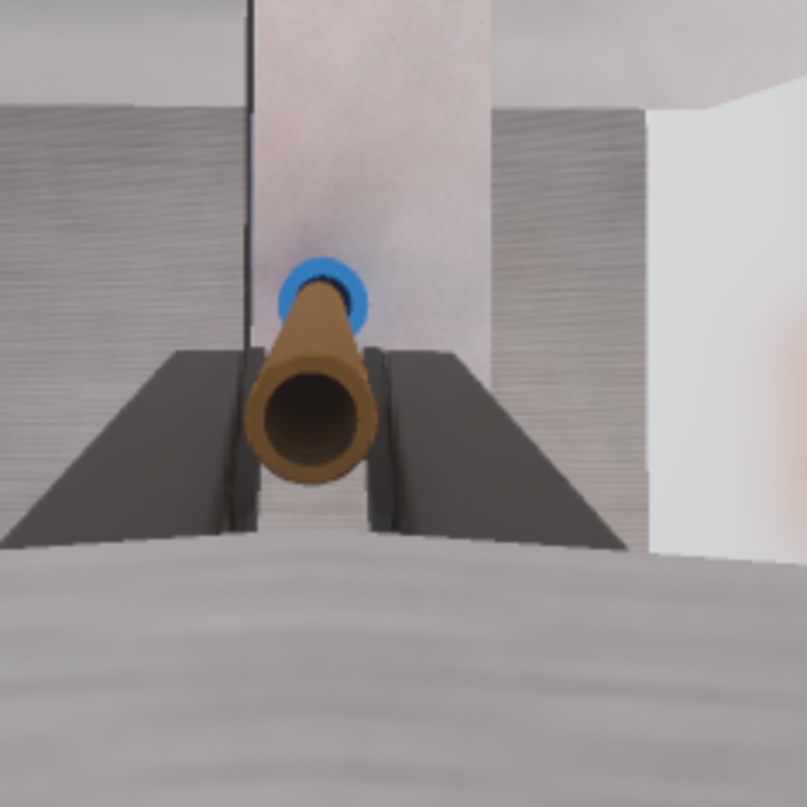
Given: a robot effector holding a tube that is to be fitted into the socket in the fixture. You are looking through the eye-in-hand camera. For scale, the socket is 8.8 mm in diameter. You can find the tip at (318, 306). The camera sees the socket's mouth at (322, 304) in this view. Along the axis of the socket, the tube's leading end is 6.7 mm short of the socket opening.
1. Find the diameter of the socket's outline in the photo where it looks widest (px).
58 px

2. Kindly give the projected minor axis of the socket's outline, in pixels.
58 px

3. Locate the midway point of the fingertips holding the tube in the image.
(314, 371)

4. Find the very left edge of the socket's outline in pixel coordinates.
(293, 304)

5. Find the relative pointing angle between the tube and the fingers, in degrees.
25°

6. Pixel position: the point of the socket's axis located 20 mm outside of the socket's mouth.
(323, 311)

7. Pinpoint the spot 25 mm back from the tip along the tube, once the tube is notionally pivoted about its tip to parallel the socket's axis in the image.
(319, 317)

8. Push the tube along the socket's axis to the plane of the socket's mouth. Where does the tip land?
(318, 304)

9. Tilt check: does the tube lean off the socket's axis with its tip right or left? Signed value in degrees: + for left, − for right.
0

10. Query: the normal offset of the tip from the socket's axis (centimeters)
0.1 cm
